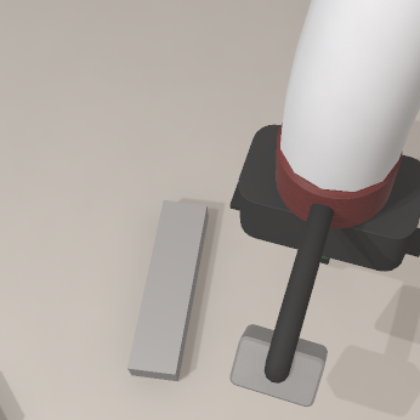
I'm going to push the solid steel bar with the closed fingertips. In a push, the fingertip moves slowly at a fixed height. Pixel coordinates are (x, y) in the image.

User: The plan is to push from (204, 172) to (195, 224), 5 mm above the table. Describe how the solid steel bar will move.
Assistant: It slides along with almost no turn.
